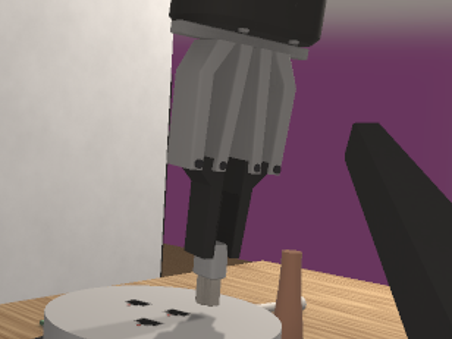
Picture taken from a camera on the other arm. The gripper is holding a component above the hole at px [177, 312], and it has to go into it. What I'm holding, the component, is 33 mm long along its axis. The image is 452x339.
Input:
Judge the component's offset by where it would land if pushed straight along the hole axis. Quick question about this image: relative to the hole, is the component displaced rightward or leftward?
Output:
It's displaced rightward.
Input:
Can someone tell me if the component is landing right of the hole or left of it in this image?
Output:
It's landing right of it.
